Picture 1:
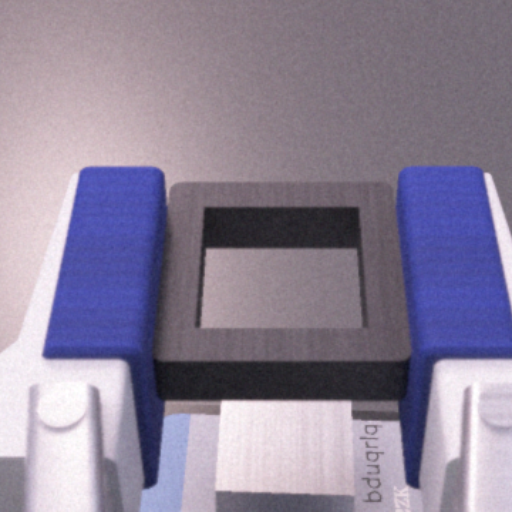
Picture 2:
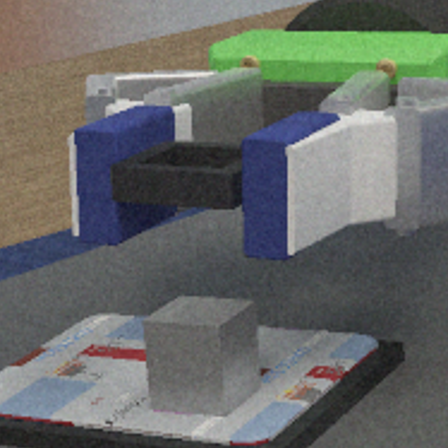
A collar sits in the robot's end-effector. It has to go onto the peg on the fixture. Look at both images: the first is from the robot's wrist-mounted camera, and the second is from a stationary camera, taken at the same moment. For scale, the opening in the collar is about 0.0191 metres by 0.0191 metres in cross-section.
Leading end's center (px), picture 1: [281, 306]
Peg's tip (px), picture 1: [285, 434]
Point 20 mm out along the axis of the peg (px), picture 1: [292, 333]
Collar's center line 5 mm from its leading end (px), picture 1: [281, 278]
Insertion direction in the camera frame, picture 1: [-0.04, 0.80, 0.59]
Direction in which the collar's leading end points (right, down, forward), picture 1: [0.00, 0.78, 0.62]
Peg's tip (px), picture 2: [199, 310]
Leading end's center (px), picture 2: [199, 191]
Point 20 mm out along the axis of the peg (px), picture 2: [192, 220]
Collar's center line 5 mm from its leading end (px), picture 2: [198, 167]
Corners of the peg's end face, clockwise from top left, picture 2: [142, 320], [180, 295], [255, 300], [219, 326]
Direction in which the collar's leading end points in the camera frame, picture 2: [0.07, 0.95, 0.30]
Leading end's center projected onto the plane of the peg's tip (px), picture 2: [208, 309]
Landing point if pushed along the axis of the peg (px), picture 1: [274, 441]
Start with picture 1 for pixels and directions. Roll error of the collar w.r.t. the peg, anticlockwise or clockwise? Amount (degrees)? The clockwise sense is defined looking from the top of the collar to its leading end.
Anticlockwise, 1 degree
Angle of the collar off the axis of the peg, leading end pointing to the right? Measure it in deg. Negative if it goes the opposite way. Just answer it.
+2
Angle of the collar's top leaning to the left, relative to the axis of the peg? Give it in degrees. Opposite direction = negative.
+2
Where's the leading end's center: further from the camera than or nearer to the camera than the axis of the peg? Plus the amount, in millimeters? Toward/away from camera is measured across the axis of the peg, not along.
Nearer, 1 mm
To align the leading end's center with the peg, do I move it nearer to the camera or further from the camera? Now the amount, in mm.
Further, 1 mm
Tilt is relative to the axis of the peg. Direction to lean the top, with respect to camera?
Away from the camera.
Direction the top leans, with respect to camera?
Toward the camera.
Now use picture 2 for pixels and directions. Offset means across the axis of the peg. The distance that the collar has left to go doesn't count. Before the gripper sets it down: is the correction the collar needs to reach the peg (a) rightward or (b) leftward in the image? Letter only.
b
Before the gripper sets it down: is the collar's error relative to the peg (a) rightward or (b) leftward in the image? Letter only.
a
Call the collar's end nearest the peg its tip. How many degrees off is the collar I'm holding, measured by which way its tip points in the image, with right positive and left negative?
-3°
